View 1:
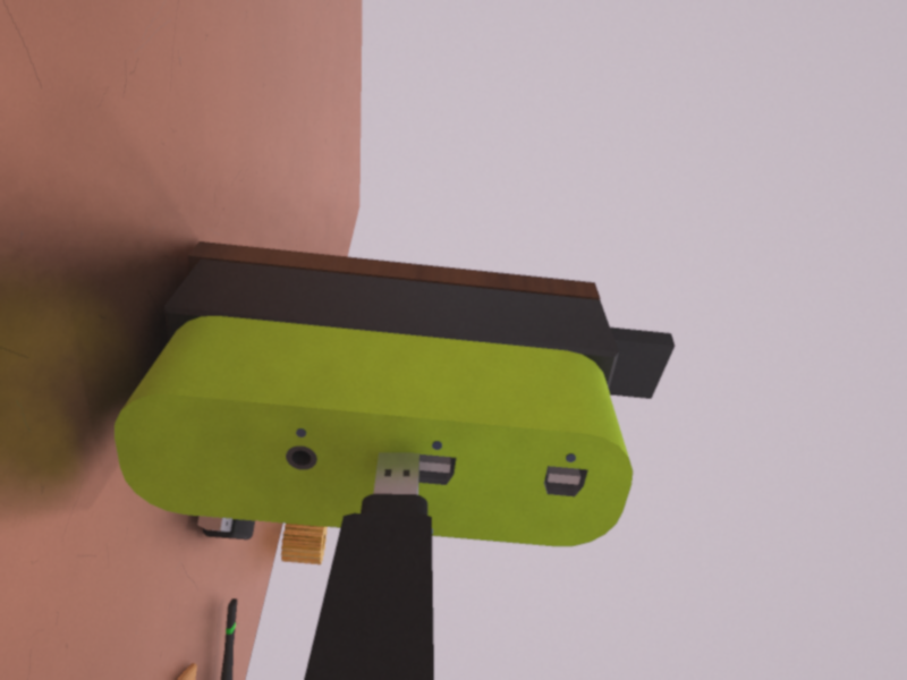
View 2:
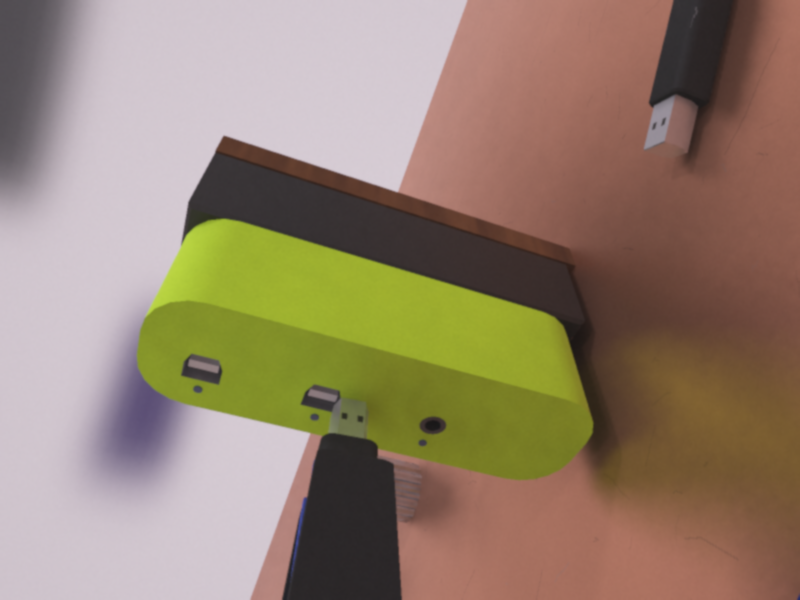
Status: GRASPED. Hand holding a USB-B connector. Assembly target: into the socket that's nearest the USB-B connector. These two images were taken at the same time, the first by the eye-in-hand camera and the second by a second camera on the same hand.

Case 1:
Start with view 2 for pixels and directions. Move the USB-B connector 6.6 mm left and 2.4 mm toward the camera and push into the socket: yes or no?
No. Tilt the USB-B connector's tail end 4° away from the camera, pivoting on its leading end. Twist it 5° clockwise, as seen from its tail end. Then make that move, and push it straight in.
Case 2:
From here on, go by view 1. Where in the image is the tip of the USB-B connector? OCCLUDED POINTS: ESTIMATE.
(399, 465)
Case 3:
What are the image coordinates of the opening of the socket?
(434, 470)
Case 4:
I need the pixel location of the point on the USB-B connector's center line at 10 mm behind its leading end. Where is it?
(396, 503)
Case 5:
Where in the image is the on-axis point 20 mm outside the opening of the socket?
(429, 545)
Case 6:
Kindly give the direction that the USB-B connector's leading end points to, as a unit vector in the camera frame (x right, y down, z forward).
[0.00, -0.57, 0.82]
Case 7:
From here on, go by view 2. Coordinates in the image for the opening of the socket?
(322, 398)
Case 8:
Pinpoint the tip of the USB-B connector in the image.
(350, 410)
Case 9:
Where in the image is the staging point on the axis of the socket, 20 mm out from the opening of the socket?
(311, 473)
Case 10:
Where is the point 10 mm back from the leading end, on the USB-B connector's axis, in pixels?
(347, 443)
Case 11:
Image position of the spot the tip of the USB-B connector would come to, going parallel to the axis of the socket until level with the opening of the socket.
(350, 408)
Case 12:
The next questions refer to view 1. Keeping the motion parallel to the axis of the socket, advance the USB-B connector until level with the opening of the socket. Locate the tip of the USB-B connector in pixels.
(400, 463)
